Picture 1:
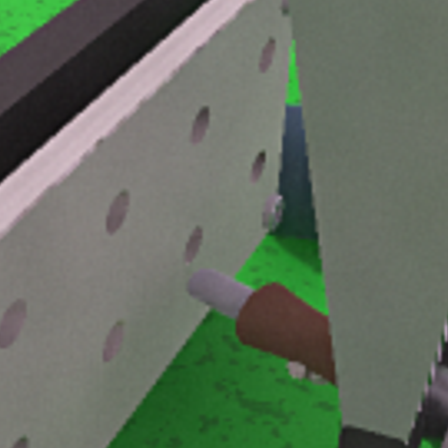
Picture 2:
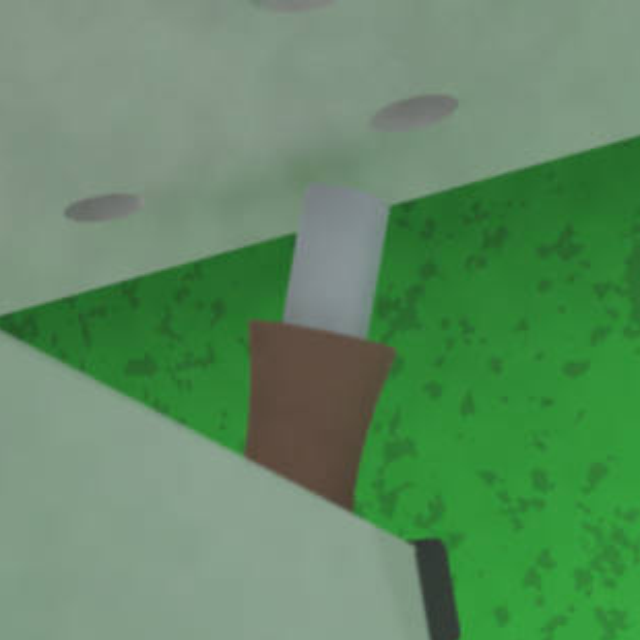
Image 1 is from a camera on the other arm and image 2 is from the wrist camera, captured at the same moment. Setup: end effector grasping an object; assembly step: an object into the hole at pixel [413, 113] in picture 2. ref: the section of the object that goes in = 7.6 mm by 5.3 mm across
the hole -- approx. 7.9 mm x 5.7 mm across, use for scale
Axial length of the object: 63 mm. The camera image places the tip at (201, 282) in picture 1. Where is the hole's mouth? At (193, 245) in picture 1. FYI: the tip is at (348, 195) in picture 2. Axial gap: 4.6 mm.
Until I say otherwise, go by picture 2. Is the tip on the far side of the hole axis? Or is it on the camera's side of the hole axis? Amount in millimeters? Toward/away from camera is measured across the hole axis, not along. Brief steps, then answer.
Picture 2: tip at (348, 195), hole at (413, 113)
Picture 1: tip at (201, 282), hole at (193, 245)
Let g be the gap along the axis, d the offset away from picture 2's camera, and s the offset to the right in picture 2
s ≈ -6.8 mm
In picture 2 it looks 5.6 mm out along the axis: 0.9 g + 0.43 d + 0.02 s = 5.6
In picture 1 it looks 5.4 mm across the axis (down is positive): 0.97 d - 0.24 s = 5.4
Solving: g = 4.5 mm, d = 3.9 mm
Answer: Far side, 3.9 mm
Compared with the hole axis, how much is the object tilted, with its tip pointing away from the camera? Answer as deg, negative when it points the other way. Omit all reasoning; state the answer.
-6
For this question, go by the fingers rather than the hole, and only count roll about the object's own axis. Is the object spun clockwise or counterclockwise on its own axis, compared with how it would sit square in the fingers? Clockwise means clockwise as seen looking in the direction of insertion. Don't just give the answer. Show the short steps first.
Across its tip, its midline runs from (306, 185) to (389, 204)
Square in the fingers, that would run from (311, 191) to (386, 198)
So it's rolled about 26° clockwise
Answer: Clockwise
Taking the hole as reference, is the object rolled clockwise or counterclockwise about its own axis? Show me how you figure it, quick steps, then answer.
Across its tip, its midline runs from (306, 185) to (389, 204)
Matched to the hole, that would run from (310, 190) to (387, 199)
So it's rolled about 24° clockwise
Answer: Clockwise
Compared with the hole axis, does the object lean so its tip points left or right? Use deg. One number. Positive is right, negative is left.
20
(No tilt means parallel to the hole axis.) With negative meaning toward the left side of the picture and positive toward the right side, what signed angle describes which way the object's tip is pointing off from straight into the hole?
+20°
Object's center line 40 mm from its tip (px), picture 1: (411, 391)
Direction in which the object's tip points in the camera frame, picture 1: [-0.72, -0.41, 0.56]
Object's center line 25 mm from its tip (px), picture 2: (300, 471)
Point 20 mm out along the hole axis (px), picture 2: (454, 342)
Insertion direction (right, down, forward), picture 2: [-0.17, -0.98, 0.06]
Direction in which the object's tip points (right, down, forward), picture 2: [0.18, -0.98, -0.04]
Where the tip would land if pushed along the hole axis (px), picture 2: (339, 145)
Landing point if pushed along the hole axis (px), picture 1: (174, 276)
